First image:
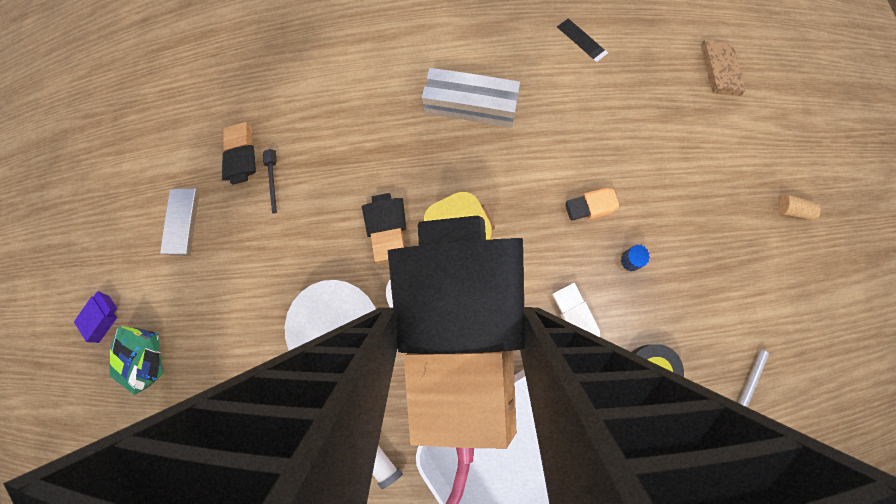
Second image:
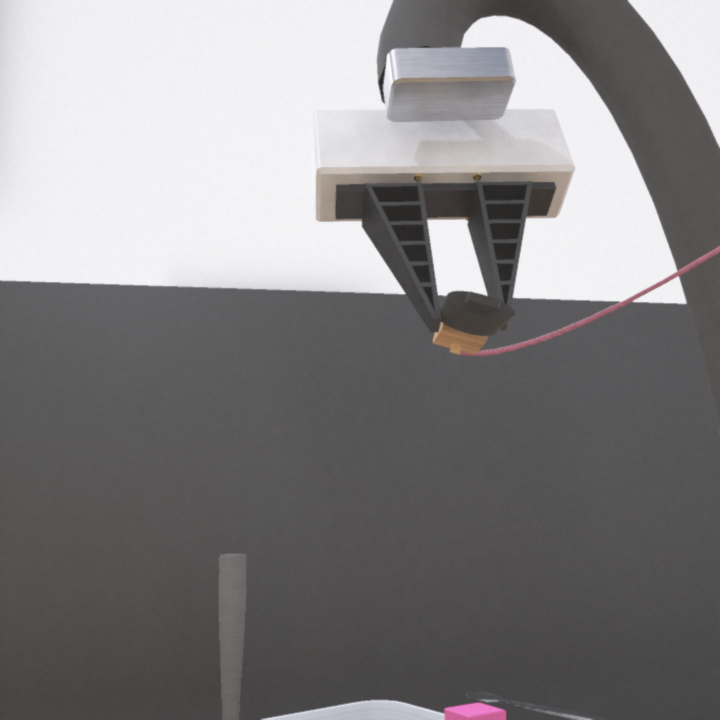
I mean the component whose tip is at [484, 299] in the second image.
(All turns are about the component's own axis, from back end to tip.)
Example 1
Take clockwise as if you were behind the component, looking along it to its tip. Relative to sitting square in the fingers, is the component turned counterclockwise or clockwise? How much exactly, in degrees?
17.1° counterclockwise
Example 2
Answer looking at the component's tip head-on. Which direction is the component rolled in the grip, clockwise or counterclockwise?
Clockwise
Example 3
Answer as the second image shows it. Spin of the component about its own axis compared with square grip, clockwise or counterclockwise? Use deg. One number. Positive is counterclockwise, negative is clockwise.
-17.1
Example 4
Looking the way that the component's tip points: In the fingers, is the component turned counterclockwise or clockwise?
Counterclockwise
